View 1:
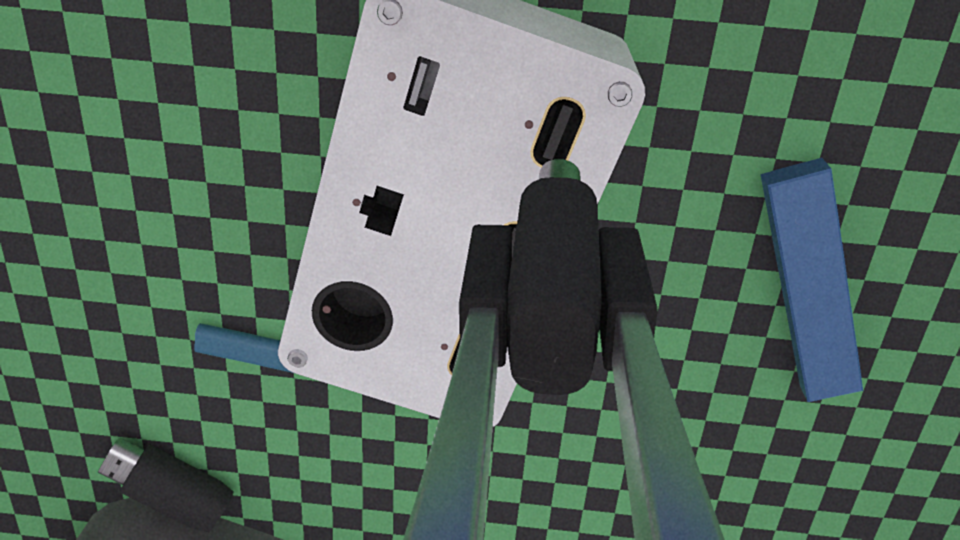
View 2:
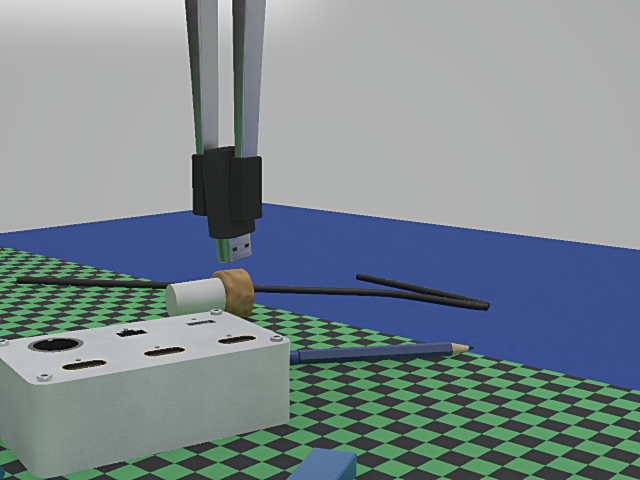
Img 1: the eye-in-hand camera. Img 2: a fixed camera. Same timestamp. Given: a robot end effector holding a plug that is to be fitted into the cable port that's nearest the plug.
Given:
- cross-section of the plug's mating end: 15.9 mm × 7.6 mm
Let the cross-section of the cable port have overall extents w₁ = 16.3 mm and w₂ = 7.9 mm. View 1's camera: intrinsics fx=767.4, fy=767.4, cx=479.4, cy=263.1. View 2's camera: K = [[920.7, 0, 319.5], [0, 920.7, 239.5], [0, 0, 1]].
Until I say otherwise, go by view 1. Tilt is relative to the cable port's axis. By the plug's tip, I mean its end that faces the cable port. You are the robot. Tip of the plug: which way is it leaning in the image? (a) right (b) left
a
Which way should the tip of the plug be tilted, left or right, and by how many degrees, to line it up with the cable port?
Left, 2 degrees
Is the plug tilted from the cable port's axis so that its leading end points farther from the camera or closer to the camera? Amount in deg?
closer, 5°
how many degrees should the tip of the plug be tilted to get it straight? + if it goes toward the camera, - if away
-5°
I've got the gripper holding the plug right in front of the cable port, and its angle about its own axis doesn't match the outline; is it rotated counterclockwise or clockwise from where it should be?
It's rotated 19° counterclockwise from where it should be.
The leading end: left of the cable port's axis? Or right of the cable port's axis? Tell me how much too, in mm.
left, 0.3 mm
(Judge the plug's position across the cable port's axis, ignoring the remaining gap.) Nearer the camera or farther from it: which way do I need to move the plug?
Nearer the camera.
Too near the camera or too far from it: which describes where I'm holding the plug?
Too far from it.
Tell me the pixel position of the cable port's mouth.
[557, 134]
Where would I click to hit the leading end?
[558, 198]
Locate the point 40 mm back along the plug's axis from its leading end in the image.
[552, 334]
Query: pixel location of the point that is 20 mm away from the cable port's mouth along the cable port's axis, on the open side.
[559, 166]
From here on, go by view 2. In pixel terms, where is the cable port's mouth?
[237, 339]
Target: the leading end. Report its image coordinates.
[234, 257]
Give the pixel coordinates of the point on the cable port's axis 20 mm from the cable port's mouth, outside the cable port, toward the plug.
[236, 291]
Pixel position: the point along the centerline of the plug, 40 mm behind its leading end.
[225, 157]
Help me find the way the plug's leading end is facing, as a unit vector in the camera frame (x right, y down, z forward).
[0.07, 0.97, 0.22]
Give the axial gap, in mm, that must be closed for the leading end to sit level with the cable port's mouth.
33.7 mm
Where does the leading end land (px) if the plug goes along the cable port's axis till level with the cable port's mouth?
[235, 340]
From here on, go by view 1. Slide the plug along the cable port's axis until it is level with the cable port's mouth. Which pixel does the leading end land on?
[556, 137]
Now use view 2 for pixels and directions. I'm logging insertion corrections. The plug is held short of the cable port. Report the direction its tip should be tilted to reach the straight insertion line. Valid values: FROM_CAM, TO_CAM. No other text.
TO_CAM
